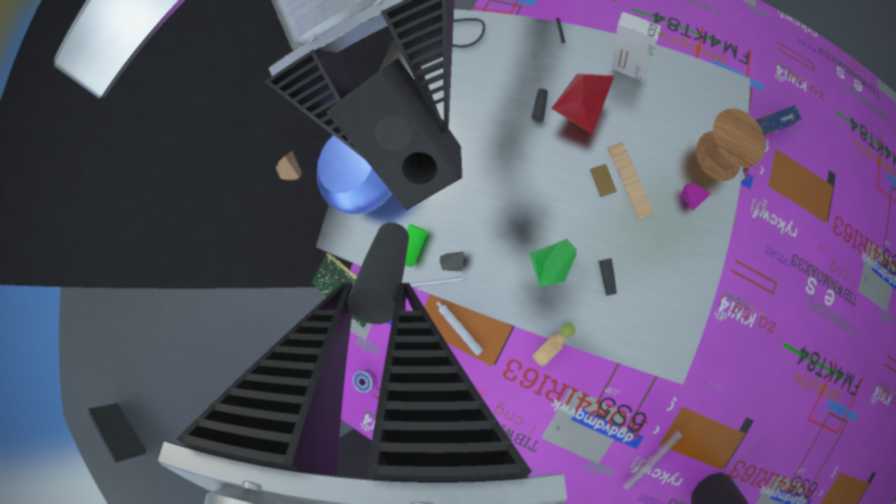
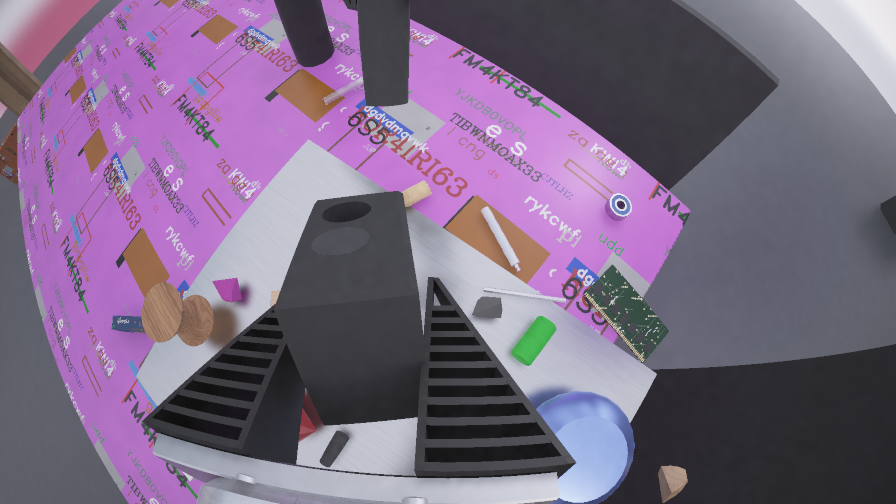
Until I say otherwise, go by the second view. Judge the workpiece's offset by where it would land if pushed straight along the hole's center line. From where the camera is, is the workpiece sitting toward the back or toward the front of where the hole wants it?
back
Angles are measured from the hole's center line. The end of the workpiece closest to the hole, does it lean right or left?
It leans left.
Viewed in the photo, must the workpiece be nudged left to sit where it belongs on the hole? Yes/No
Yes
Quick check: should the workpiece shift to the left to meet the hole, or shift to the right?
It should shift to the left.
